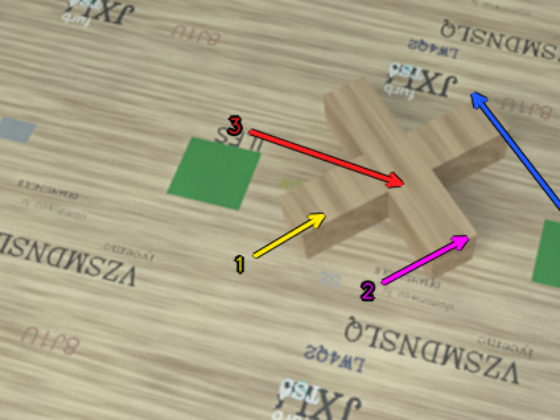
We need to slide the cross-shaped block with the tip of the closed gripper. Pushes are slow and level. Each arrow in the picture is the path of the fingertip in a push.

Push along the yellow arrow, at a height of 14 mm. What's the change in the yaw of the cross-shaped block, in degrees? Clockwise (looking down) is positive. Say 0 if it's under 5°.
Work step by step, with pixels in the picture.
The push goes from [255, 255] to [322, 216].
In the picture, it goes mostly right.
The center of mass is at [397, 176]. Projected to the push's height, it's at [397, 171].
The push's line passes through the center of mass.
Pushing right, through the center of mass, slides it with almost no turn.
Answer: 0
